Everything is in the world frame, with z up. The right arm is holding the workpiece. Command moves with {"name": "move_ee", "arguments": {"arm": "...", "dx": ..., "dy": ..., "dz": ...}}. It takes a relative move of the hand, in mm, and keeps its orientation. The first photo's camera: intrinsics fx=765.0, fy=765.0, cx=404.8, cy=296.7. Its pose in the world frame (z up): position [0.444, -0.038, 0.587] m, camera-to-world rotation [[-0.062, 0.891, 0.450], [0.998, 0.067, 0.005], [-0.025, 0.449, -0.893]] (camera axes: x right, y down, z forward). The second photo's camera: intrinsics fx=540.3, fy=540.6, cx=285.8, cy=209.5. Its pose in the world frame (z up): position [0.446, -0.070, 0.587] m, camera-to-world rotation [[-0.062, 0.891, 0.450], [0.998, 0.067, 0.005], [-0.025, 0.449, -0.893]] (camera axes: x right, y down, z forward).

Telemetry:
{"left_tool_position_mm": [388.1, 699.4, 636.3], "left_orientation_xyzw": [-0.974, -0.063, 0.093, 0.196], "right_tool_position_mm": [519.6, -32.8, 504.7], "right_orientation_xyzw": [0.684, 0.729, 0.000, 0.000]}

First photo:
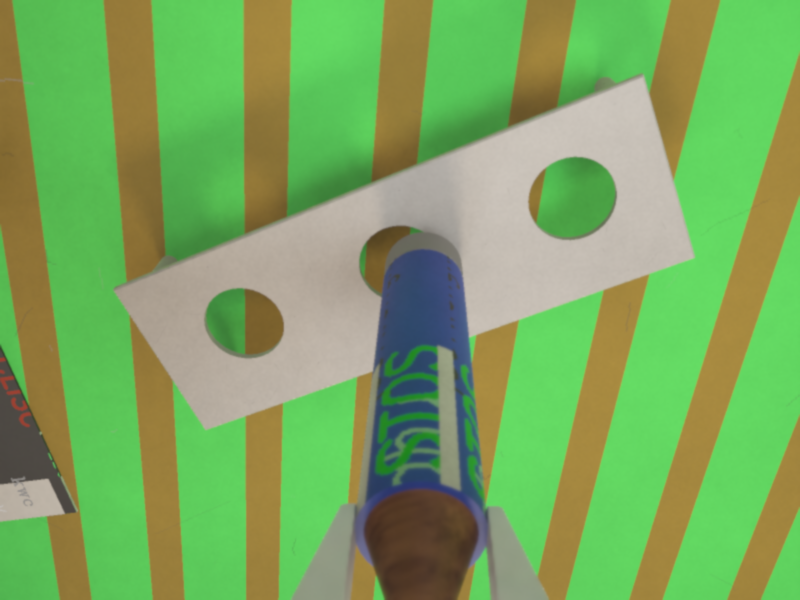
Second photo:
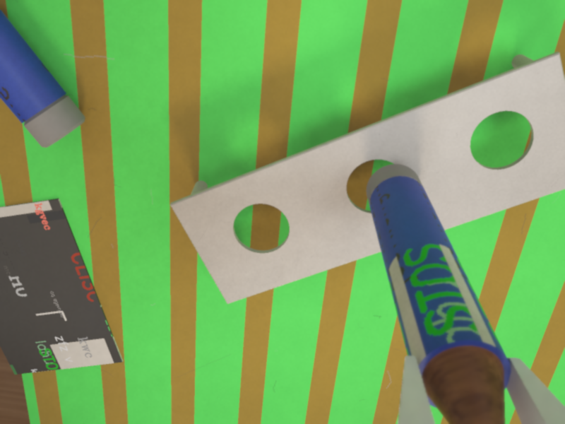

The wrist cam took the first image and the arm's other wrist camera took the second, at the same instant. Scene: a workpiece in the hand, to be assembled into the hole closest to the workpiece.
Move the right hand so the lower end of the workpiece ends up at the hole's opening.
{"name": "move_ee", "arguments": {"arm": "right", "dx": 0.7, "dy": -5.6, "dz": -1.6}}
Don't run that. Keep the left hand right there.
{"name": "move_ee", "arguments": {"arm": "left", "dx": 0.0, "dy": 0.0, "dz": 0.0}}
